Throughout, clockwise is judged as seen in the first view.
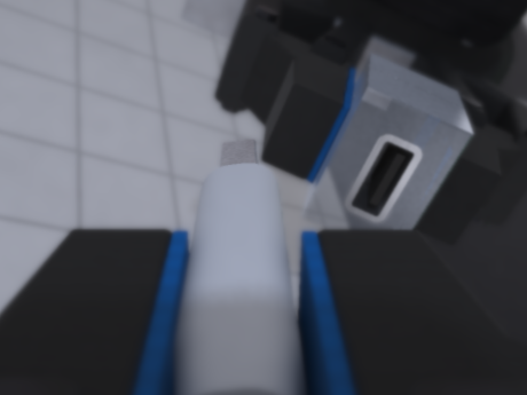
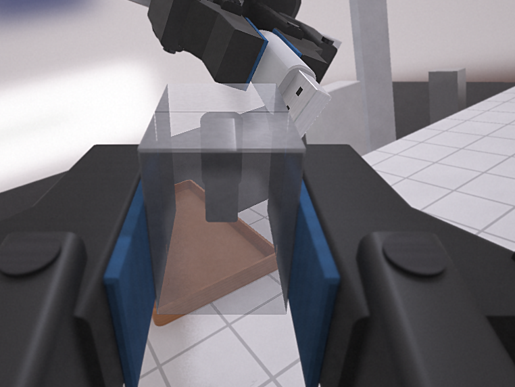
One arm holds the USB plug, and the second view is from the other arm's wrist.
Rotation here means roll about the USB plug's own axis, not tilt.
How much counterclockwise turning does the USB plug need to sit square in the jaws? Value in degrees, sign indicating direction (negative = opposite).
-8
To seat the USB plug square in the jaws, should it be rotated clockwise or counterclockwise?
Clockwise
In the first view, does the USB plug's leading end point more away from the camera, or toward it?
Away
